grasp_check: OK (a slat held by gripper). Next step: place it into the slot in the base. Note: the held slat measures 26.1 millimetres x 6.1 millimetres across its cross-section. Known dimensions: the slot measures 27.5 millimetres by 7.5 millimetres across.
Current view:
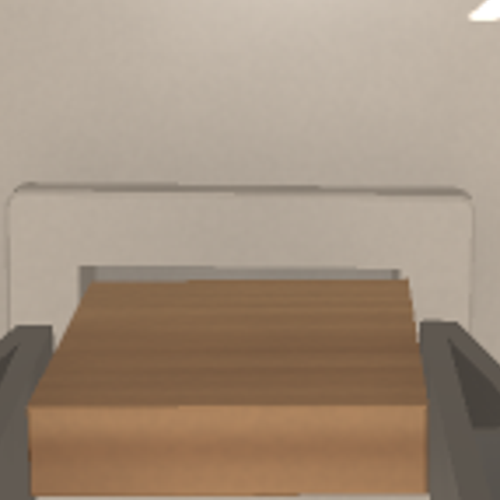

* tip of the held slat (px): [250, 315]
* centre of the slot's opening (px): [239, 309]
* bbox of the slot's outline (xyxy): [79, 264, 401, 354]
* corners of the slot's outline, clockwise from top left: [79, 264], [401, 268], [398, 354], [79, 350]
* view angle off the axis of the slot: 13°
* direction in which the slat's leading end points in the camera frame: [0.02, -0.23, 0.97]
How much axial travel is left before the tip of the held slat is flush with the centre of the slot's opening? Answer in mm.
Unclear when looking along the axis: roughly 1 to 21 mm. A side view would settle it.
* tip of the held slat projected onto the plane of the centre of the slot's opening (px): [251, 296]
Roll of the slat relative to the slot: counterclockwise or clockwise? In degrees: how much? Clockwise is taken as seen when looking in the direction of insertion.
counterclockwise, 1°
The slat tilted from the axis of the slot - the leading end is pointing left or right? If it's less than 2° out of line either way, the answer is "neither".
neither
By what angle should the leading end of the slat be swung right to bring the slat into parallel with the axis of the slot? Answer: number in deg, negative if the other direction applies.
-1
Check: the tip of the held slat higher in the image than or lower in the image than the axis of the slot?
higher
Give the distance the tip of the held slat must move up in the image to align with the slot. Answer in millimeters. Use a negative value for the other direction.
-1.1
